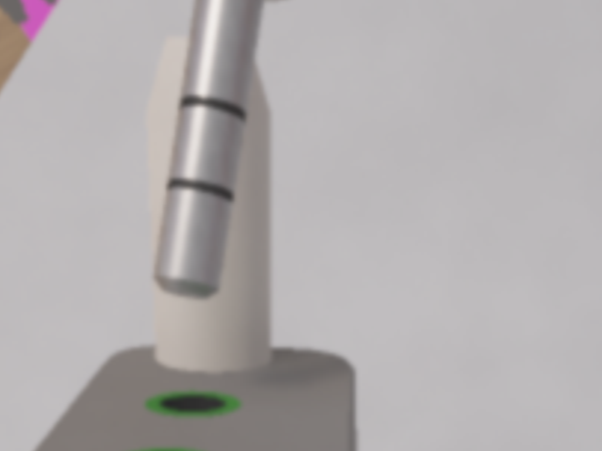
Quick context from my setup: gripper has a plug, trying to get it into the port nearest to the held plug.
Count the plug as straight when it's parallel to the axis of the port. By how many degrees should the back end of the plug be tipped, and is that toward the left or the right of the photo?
10°, toward the left.
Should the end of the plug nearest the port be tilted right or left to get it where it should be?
right
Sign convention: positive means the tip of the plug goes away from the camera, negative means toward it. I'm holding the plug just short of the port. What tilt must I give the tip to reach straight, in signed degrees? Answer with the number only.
18
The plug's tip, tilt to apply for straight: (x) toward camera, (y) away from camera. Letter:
y
